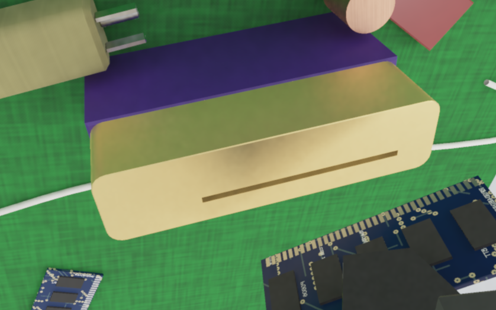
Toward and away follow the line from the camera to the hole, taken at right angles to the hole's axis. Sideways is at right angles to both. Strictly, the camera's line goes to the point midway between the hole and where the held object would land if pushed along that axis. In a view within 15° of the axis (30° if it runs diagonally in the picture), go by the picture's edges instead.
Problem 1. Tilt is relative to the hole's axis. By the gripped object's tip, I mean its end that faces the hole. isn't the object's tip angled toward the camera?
no
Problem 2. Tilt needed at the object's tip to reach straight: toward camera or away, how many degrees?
Toward, 11°
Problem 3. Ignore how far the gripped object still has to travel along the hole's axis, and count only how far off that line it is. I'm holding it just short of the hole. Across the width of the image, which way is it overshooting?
To the right.
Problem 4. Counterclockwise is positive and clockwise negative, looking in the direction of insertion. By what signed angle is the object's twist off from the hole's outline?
+22°
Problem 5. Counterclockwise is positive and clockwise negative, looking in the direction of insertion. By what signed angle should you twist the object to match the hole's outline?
-22°
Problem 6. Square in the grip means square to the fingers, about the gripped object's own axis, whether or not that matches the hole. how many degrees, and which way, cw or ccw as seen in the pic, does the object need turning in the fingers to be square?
21° cw
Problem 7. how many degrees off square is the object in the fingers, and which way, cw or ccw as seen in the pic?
21° ccw
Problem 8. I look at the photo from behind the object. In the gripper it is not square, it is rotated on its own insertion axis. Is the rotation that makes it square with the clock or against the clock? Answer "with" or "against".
with
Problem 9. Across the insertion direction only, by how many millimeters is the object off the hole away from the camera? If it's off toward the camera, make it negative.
+5.5 mm
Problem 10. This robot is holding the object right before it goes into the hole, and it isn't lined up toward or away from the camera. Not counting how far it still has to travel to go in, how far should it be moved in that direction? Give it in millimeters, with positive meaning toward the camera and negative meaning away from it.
+5.5 mm
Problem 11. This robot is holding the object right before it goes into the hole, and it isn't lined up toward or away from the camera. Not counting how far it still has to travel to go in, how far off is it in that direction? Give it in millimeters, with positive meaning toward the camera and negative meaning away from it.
-5.5 mm
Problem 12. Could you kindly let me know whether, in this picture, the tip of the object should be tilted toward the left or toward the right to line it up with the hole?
The tip should be tilted toward the left.
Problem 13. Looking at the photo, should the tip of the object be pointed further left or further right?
It should be pointed further left.
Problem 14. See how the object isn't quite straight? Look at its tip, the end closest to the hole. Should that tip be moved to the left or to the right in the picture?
Left
